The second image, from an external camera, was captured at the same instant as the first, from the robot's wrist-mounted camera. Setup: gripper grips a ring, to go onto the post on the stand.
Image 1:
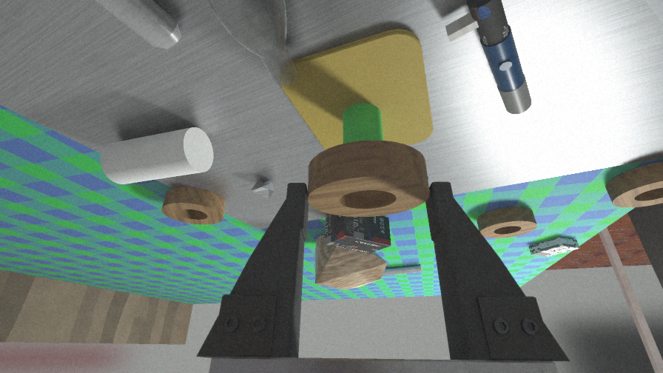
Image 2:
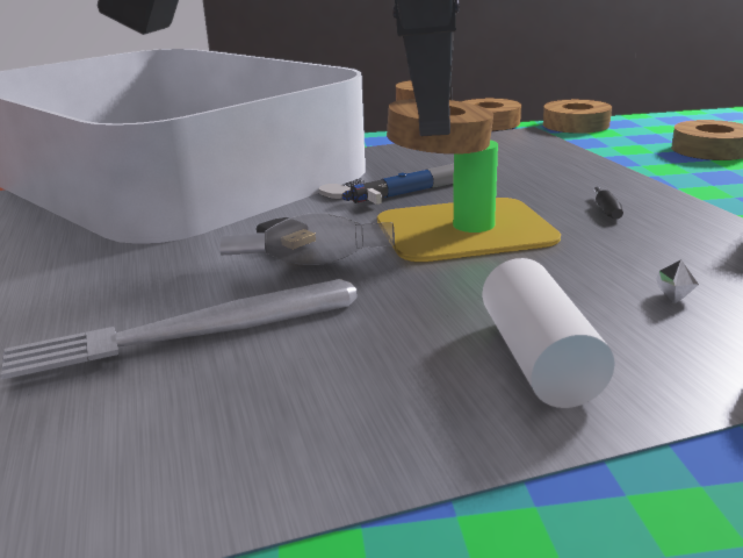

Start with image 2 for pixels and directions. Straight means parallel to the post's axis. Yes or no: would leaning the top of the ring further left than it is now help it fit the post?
yes
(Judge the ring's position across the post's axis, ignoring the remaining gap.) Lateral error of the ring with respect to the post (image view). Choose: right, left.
Left
